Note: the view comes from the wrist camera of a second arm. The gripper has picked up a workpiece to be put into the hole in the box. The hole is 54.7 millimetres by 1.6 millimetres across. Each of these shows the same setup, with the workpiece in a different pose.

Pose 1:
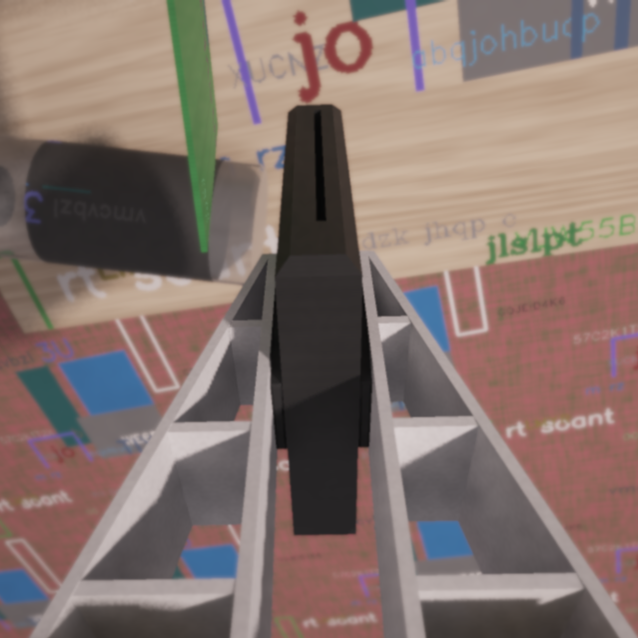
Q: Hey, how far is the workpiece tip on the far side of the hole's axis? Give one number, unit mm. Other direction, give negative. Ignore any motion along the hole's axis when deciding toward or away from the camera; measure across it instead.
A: -9.4
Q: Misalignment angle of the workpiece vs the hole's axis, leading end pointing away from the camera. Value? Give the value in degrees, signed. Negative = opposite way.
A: 0
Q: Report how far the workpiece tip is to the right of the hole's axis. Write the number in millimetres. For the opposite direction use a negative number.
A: -19.8
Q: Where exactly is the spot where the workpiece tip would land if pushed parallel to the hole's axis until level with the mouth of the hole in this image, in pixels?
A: (212, 182)

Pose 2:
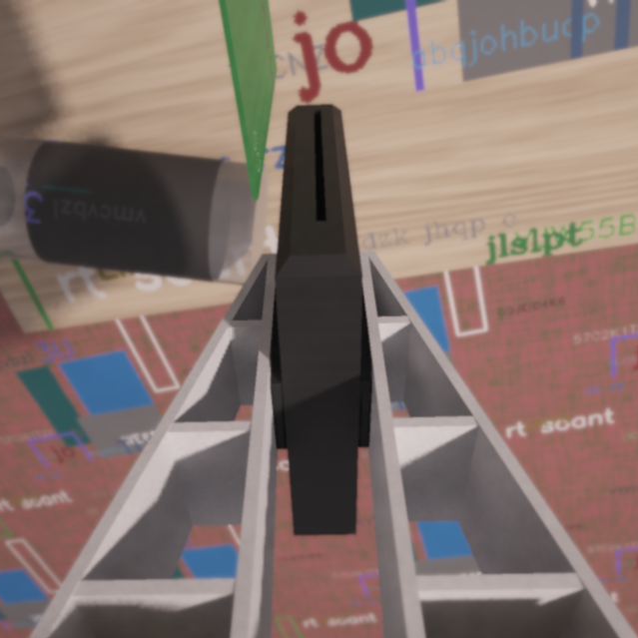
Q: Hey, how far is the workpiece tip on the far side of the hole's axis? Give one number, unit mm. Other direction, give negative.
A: +2.6
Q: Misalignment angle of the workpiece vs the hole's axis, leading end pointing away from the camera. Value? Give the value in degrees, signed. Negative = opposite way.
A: +6
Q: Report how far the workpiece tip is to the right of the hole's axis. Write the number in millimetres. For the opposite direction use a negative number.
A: -9.5
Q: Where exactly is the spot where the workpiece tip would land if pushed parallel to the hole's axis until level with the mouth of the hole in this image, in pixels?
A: (269, 153)

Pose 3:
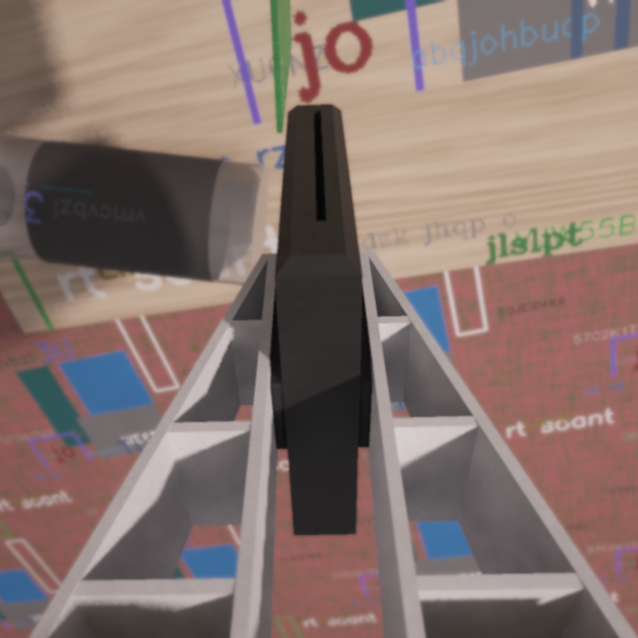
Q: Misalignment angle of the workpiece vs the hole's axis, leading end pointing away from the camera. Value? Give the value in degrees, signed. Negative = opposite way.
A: 0
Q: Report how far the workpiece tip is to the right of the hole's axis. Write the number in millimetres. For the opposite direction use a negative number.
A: -5.6
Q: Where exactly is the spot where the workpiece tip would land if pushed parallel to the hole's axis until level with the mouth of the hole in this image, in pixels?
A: (289, 156)

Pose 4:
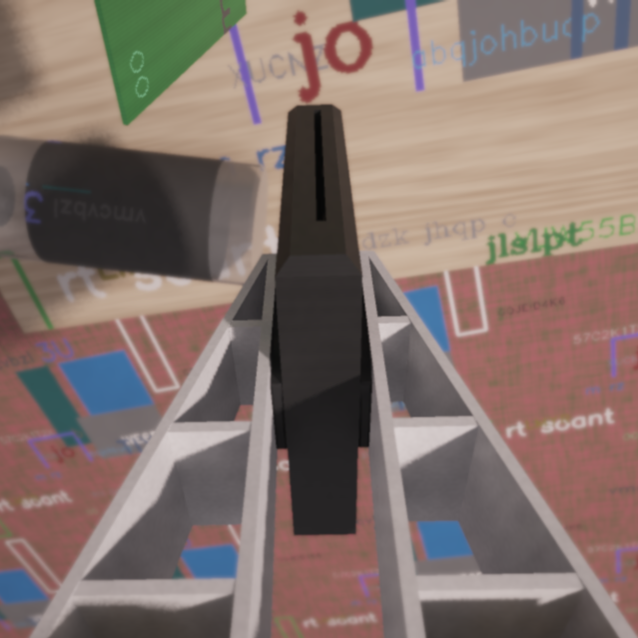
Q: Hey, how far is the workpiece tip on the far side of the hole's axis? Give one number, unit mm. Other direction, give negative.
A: +3.5
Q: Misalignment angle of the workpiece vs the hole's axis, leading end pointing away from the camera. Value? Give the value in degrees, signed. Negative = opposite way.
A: +5
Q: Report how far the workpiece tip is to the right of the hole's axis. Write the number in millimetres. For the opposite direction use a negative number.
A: -21.1
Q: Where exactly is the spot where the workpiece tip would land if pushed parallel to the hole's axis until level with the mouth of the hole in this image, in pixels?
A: (207, 155)
